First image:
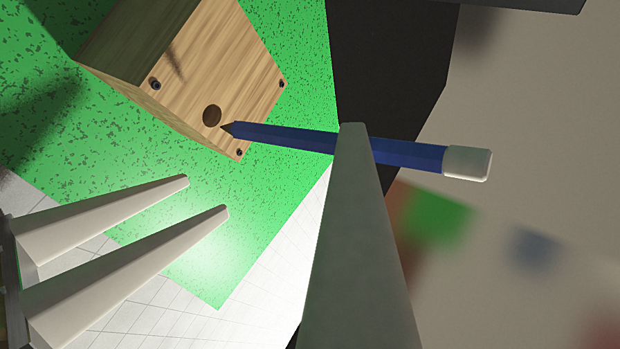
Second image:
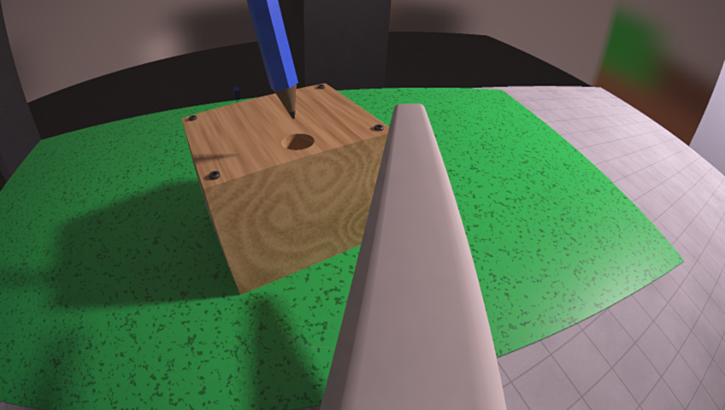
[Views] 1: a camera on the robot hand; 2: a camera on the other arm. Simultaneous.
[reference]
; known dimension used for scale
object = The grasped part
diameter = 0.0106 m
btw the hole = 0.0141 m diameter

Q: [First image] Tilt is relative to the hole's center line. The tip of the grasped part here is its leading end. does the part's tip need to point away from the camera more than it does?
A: no
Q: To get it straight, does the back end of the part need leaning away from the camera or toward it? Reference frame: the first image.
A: Away from the camera
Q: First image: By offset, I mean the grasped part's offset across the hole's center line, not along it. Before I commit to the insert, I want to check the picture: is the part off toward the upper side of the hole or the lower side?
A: It's off toward the lower side in the picture.
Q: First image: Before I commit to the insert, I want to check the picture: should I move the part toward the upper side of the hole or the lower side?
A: Move it toward the upper side in the picture.
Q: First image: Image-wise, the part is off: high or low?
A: Low
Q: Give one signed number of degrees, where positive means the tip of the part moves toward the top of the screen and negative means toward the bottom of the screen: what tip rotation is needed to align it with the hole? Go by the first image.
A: 10
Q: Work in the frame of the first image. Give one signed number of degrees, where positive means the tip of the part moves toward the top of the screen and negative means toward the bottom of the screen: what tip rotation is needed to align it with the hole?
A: 10
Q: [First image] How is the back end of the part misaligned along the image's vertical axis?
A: Tilted up
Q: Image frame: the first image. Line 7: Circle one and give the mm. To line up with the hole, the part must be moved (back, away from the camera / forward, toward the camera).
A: Back, away from the camera, 4.3 mm
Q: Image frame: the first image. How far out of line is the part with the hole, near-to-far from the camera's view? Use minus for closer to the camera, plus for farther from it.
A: -4.3 mm
